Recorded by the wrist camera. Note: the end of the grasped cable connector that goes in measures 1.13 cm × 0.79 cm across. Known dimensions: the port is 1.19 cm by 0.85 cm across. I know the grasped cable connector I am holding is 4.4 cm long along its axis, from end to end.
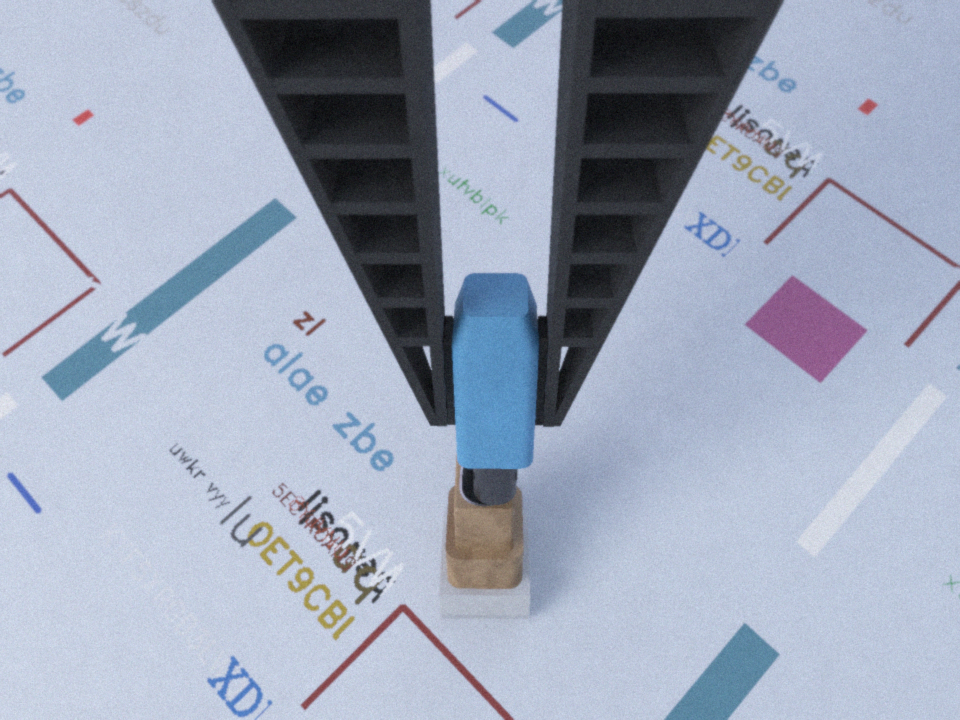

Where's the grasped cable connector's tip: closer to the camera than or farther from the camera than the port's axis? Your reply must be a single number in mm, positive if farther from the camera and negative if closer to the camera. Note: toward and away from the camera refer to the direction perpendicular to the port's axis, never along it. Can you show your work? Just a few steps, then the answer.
Tip at (495, 481), port at (484, 479)
Gap along the axis ≈ 2.1 mm
Pushed straight in, it lands at (495, 488)
Its miss has a component of 9.3 px closer to the camera
Scale that way ≈ 4.16 px/mm
Offset = 9.3 / 4.16 = 2.2 mm
Answer: -2.2
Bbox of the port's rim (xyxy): [461, 455, 507, 504]
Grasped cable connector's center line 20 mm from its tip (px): (495, 407)
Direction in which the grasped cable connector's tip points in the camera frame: [0.01, 0.73, 0.68]
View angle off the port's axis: 39°
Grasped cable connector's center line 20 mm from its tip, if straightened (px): (495, 407)
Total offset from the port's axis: 3.0 mm
